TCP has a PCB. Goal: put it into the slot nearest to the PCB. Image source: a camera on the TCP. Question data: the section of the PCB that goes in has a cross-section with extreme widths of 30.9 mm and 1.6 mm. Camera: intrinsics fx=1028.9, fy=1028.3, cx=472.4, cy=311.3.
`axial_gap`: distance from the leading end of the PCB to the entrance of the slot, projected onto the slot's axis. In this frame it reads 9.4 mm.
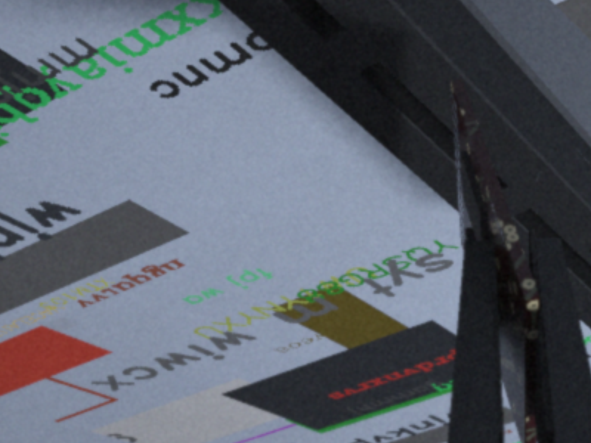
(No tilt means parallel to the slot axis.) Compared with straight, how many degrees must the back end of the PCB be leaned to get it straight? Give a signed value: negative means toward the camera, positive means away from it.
+7°
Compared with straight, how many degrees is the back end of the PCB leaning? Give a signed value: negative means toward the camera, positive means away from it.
-7°
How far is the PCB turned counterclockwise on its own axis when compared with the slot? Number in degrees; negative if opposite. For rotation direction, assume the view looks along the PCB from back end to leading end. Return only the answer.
-34
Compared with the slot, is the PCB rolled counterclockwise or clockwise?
Clockwise
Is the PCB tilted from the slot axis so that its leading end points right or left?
Left
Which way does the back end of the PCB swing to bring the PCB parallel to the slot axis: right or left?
Left
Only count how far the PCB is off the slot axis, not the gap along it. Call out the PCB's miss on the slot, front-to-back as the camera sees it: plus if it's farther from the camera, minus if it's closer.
-2.8 mm
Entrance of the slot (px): (438, 133)
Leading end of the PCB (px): (461, 166)
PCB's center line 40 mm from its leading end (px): (530, 379)
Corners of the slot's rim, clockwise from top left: (358, 73), (378, 61), (507, 186), (489, 195)
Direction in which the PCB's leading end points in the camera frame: [-0.21, -0.73, 0.65]
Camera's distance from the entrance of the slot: 16.0 cm
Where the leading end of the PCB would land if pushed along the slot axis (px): (460, 120)
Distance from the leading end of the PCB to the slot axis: 4.4 mm
